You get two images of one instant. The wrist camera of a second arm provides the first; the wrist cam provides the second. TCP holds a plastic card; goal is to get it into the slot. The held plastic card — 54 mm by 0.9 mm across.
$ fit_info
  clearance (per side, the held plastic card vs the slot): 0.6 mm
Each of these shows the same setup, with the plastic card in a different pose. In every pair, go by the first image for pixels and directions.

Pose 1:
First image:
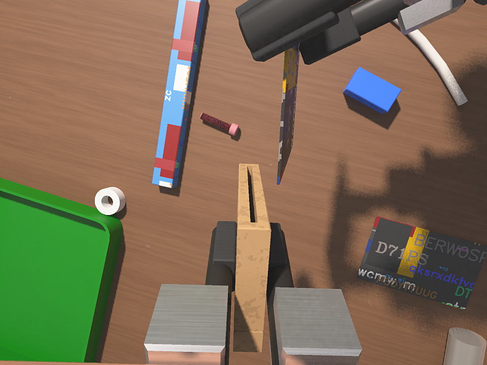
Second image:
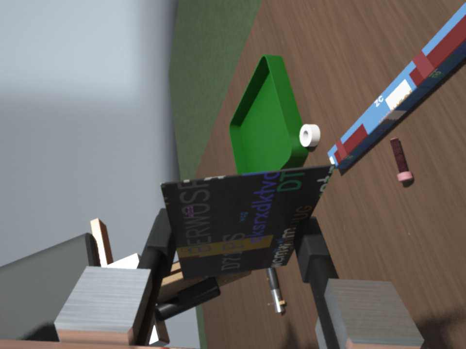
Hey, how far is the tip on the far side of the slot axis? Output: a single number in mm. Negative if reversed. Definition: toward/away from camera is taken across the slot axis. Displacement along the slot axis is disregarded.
15
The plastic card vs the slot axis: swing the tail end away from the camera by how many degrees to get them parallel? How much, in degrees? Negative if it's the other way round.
-0.2
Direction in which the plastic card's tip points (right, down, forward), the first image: [-0.02, 0.94, 0.33]
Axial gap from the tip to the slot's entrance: 6 mm

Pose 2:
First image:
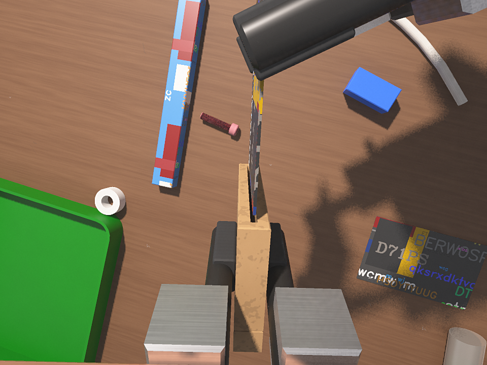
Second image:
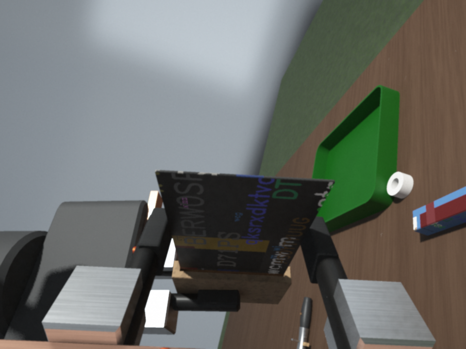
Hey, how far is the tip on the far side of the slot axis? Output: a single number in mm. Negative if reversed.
0
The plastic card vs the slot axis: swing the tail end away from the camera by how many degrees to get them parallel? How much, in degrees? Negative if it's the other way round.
0.0
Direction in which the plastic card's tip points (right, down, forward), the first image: [-0.04, 0.94, 0.34]
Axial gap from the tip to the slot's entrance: 2 mm

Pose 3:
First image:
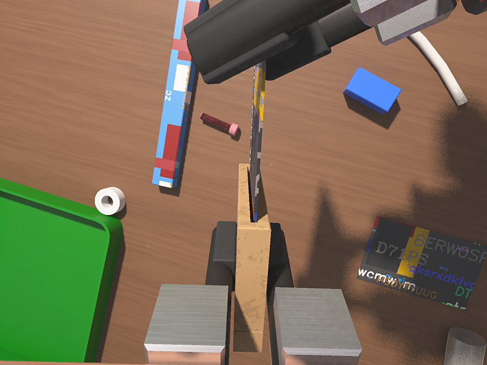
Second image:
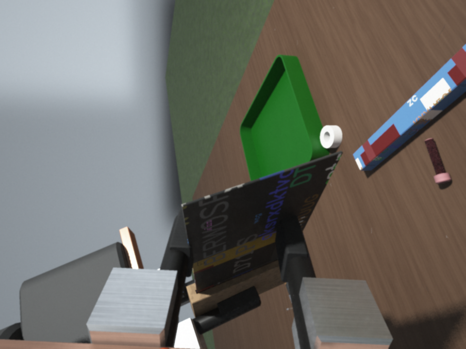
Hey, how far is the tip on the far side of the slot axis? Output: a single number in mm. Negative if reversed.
0
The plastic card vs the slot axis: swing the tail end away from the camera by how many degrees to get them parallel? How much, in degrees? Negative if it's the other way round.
0.0
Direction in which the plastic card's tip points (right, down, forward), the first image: [-0.04, 0.94, 0.34]
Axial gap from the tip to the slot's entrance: 0 mm

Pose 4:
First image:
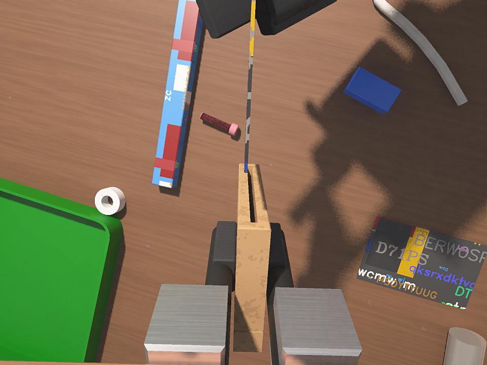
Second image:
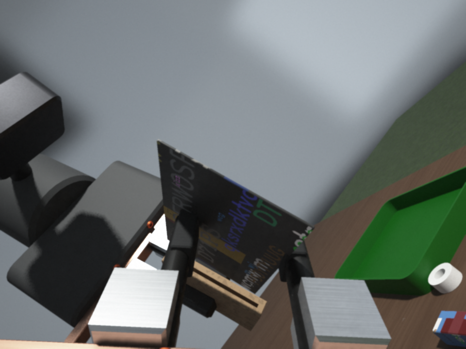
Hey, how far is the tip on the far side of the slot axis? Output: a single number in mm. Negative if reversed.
-3
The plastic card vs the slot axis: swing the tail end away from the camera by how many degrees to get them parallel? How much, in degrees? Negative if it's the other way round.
-4.6
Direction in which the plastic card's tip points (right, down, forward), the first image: [-0.04, 0.96, 0.26]
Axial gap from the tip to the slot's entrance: 13 mm

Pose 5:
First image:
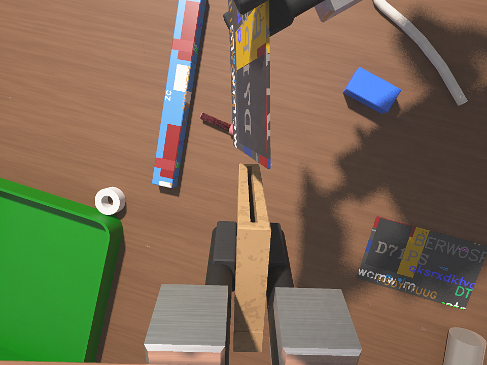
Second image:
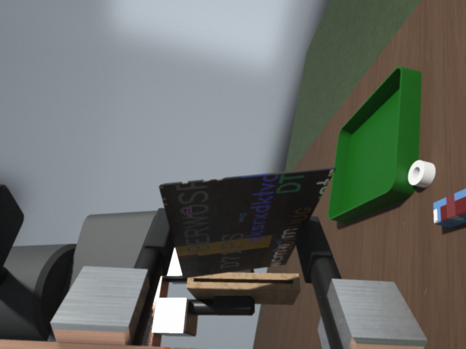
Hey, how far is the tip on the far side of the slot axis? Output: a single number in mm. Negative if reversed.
-4
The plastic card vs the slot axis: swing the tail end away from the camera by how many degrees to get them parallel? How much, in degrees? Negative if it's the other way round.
-6.3
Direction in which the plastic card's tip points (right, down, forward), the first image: [0.03, 0.97, 0.23]
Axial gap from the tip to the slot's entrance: 13 mm

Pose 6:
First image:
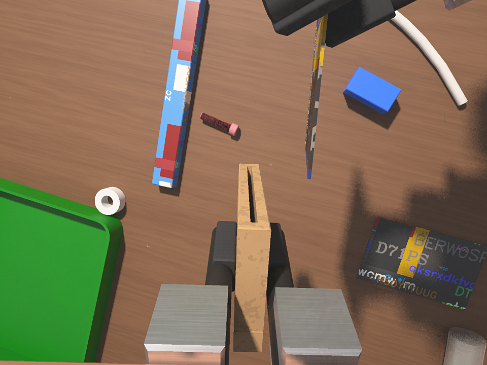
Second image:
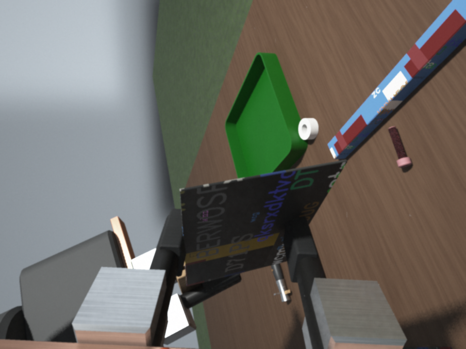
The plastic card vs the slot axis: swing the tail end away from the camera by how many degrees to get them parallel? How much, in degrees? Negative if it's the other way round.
-3.0
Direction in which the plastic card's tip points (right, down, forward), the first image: [-0.04, 0.96, 0.29]
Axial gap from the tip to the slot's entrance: 12 mm
